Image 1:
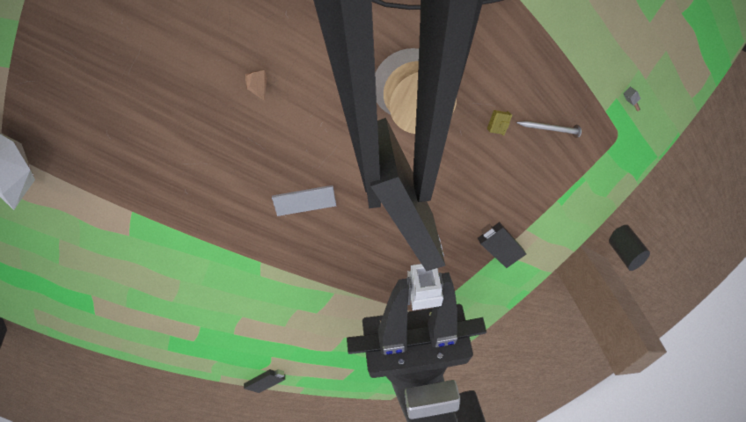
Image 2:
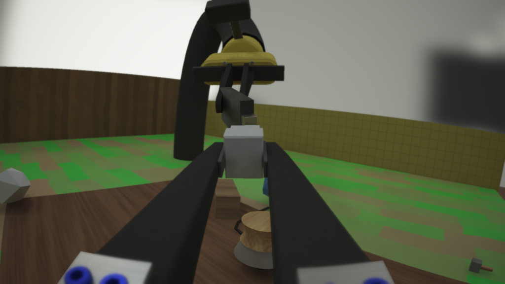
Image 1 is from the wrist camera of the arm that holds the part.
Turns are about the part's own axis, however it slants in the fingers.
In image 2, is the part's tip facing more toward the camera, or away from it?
Toward
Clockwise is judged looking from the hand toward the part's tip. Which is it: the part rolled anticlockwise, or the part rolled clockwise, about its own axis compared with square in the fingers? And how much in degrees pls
0.1° clockwise
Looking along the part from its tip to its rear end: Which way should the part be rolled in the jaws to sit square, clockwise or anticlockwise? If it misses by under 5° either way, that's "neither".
neither
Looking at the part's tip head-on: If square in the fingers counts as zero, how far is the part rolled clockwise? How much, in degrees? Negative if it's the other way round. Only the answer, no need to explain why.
-0.1
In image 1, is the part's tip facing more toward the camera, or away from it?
Away
